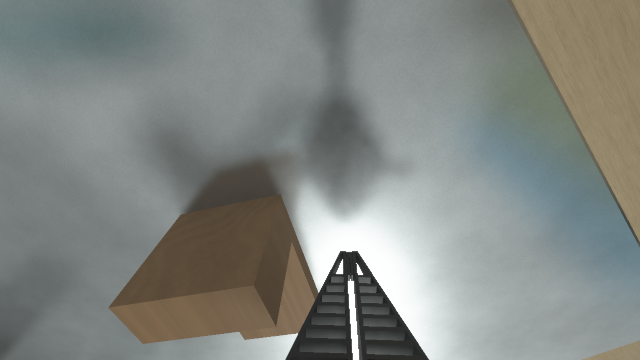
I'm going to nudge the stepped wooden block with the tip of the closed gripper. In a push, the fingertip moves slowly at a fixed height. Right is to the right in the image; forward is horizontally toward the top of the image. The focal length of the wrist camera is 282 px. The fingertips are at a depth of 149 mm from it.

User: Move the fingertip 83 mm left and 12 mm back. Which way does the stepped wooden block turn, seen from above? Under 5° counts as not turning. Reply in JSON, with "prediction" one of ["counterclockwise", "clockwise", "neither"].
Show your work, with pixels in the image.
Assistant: The push goes from (348, 254) to (198, 266).
In the image, it goes mostly left.
The center of mass is at (240, 273). Projected to the push's height, it's at (244, 263).
The push's line passes through the center of mass.
Pushing left, through the center of mass, slides it with almost no turn.
Answer: {"prediction": "neither"}

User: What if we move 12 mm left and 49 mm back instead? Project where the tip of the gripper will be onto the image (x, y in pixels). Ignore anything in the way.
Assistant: (325, 312)

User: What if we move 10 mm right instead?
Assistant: (367, 255)

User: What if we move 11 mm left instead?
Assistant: (328, 253)

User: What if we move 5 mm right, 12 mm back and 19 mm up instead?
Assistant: (360, 299)

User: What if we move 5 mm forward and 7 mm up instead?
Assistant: (350, 256)
